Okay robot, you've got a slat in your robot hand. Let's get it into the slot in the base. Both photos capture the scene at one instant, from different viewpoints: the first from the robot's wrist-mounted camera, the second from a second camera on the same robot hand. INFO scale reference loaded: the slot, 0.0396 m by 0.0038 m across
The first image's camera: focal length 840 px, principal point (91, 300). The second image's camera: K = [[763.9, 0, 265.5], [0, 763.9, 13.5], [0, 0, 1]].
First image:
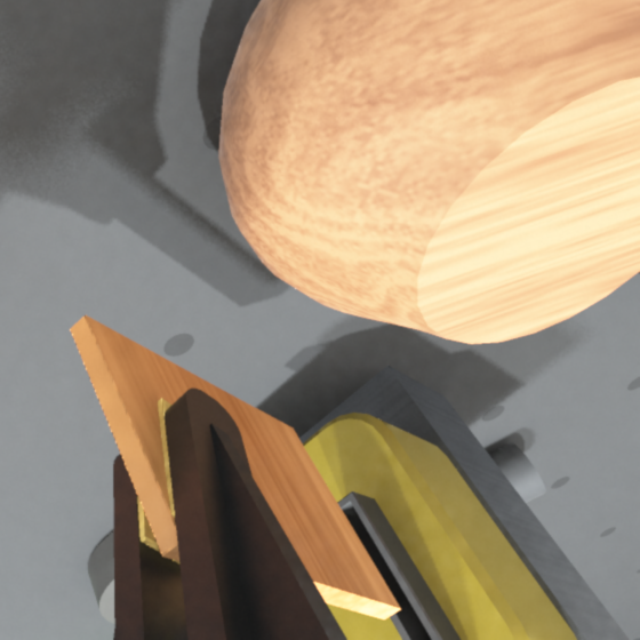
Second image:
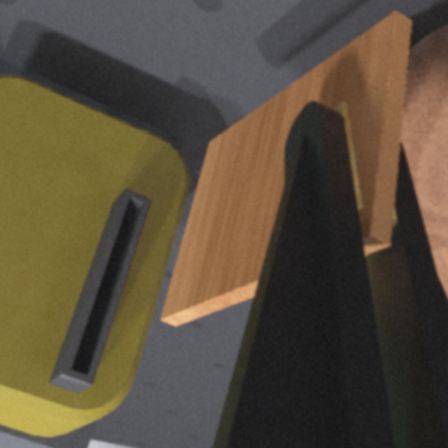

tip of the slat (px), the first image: (335, 516)
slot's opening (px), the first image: (391, 588)
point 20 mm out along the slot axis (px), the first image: (337, 576)
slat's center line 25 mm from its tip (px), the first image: (265, 485)
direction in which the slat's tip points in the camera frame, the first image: [0.65, 0.37, 0.66]
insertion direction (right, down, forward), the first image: [0.72, 0.32, 0.61]
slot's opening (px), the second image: (110, 279)
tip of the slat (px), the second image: (193, 227)
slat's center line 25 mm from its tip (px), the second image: (257, 191)
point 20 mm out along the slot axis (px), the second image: (141, 253)
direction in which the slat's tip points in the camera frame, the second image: [-0.53, 0.46, 0.71]
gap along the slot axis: 25.1 mm
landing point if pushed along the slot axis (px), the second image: (150, 261)
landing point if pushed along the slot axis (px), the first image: (402, 536)

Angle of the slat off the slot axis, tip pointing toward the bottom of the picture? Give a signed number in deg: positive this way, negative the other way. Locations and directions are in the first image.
3

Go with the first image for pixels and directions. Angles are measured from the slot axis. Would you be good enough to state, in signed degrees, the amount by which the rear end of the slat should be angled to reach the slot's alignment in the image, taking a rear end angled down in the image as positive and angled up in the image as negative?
+3°

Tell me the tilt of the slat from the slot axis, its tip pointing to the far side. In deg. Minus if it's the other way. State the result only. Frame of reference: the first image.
5

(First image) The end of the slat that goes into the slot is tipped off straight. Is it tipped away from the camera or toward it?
away

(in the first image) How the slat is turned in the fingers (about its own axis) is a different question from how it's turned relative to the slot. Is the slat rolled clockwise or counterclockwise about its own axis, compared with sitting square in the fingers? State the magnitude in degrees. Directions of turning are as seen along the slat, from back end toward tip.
0°

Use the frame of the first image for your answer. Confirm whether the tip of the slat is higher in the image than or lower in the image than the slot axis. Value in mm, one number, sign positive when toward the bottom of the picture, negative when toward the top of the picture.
-10.5

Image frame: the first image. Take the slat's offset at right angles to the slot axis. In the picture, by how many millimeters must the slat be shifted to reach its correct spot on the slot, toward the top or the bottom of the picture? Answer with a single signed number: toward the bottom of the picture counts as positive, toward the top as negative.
+10.5 mm

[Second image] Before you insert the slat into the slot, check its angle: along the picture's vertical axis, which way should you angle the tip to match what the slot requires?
Down

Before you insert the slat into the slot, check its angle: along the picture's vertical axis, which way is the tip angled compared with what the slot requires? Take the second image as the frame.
Up

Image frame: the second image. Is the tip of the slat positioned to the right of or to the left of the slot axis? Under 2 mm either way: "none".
right

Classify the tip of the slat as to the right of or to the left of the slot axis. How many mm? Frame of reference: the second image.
right, 9.0 mm

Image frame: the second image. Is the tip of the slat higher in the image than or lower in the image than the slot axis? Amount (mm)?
higher, 5.3 mm

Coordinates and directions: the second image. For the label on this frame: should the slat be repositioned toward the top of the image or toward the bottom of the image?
Bottom
